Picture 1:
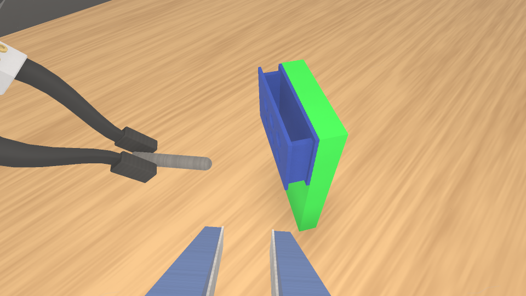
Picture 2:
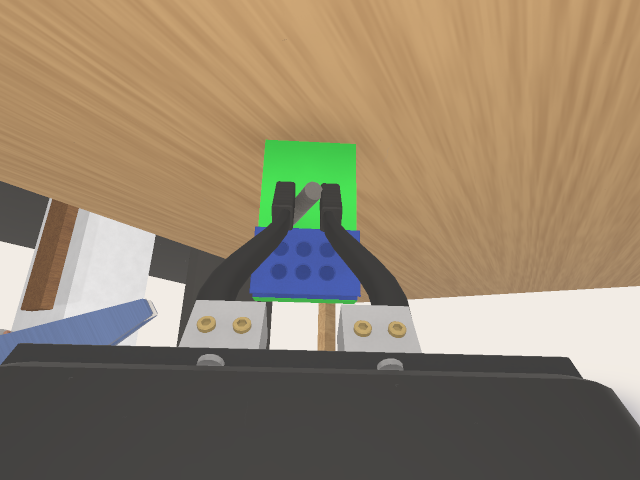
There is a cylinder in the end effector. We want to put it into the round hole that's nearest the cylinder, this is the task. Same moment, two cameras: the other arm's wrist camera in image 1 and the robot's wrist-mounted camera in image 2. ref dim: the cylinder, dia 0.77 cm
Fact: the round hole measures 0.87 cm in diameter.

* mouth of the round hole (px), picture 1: [277, 155]
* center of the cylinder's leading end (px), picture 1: [211, 164]
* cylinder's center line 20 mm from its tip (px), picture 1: [177, 161]
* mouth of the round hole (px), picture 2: [280, 247]
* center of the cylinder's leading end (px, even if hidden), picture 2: [281, 227]
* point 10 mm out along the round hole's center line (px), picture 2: [279, 242]
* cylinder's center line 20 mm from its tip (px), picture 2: [293, 213]
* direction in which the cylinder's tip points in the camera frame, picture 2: [-0.38, 0.28, 0.88]
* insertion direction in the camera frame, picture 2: [-0.05, 0.32, 0.95]
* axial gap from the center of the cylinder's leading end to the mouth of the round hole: 39 mm
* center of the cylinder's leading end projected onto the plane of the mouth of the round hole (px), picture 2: [284, 249]
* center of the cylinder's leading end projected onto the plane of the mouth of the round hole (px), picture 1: [276, 151]

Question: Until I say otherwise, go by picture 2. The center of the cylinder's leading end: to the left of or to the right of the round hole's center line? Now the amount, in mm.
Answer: right, 2 mm

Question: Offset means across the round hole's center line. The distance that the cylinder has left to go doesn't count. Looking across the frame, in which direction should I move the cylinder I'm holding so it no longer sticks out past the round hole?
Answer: To the left.

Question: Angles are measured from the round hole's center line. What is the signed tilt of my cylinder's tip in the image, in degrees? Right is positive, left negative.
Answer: -18.7°

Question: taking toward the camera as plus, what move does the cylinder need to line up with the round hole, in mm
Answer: -2 mm

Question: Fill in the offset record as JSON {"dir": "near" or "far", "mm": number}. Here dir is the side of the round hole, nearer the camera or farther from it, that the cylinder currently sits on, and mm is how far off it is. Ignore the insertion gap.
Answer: {"dir": "near", "mm": 2}

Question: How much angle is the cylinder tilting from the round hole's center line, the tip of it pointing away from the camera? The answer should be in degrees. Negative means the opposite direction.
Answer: 4.9

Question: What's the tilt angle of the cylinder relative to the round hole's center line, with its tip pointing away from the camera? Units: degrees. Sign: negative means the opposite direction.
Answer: 4.9

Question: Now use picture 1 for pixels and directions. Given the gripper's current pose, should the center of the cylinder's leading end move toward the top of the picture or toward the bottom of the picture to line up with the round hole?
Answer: down

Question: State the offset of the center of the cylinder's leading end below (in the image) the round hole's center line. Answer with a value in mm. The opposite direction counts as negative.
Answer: -3
